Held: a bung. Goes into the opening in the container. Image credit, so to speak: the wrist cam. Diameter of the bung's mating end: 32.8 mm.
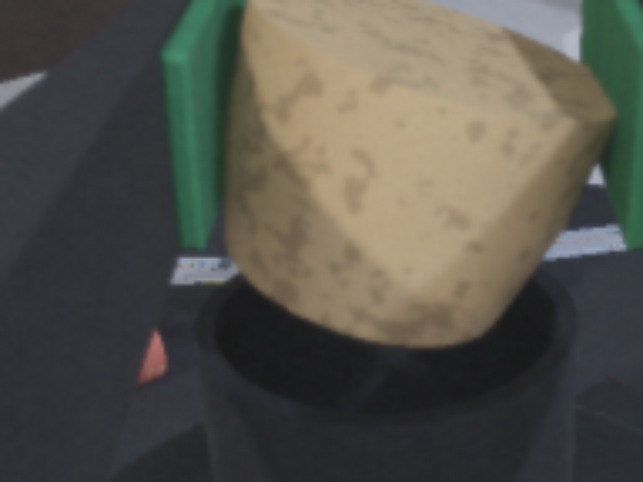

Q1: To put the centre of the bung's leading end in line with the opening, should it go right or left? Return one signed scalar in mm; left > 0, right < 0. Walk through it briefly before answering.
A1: Bottom at (363, 267), opening at (385, 317)
Gap along the axis ≈ 5.9 mm
Pushed straight in, it lands at (366, 319)
Its miss has a component of 19.6 px left
Scale that way ≈ 10.41 px/mm
Offset = 19.6 / 10.41 = 1.9 mm
=> -1.9

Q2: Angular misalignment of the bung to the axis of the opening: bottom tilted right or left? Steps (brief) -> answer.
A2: Bottom at (363, 267)
20 mm back along its center line: (426, 77)
If it were straight, that would be at (352, 69)
The difference has a component of 73.5 px right
At about 11.2 px/mm, that's 73.5 / 11.2 = 6.6 mm
Its top leans asin(6.6 / 20) = 19° that way, so its bottom points left
=> left
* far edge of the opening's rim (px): (380, 244)
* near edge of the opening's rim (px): (392, 412)
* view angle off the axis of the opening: 60 degrees
